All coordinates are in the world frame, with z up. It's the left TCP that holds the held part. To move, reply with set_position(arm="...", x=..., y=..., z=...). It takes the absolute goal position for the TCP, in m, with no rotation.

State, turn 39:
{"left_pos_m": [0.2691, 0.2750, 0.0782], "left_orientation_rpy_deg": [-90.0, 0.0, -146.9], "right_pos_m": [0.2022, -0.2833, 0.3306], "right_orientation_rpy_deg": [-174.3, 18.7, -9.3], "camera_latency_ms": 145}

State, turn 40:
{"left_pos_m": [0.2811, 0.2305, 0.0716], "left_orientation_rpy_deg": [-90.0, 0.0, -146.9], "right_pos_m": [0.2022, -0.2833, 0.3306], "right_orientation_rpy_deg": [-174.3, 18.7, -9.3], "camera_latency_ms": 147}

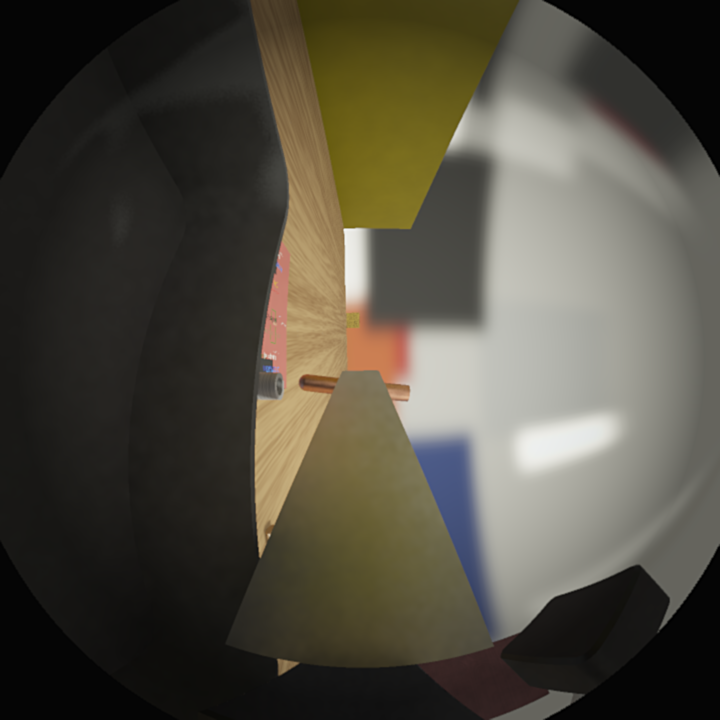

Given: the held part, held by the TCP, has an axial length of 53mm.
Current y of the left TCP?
0.2305
